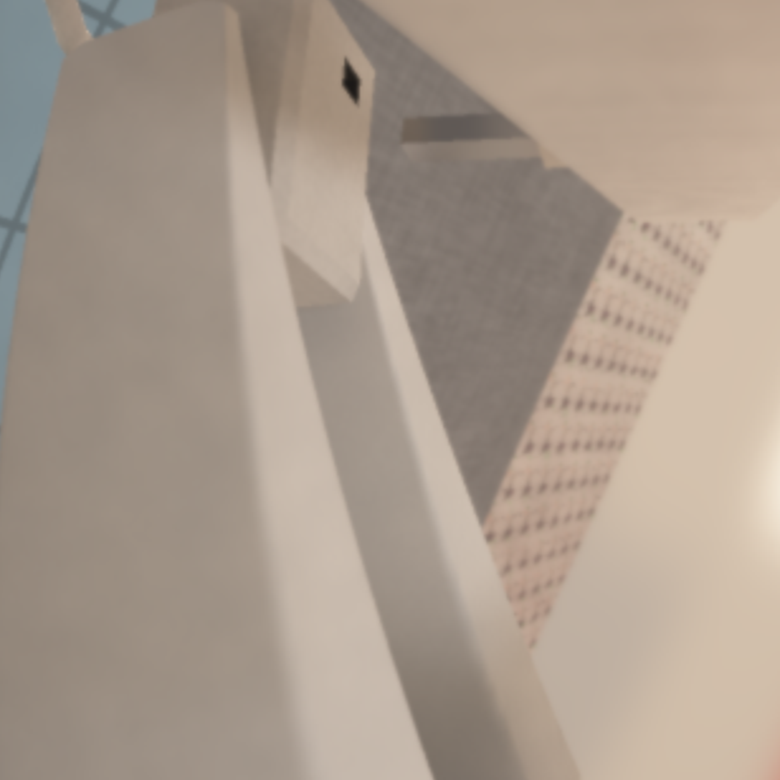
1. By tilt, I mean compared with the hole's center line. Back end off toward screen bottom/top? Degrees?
Toward screen bottom, 3°
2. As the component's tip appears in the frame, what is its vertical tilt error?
Tip tilted up
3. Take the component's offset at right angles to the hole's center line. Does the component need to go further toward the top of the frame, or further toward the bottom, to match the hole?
Further toward the top
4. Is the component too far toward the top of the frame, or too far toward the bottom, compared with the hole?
Too far toward the bottom
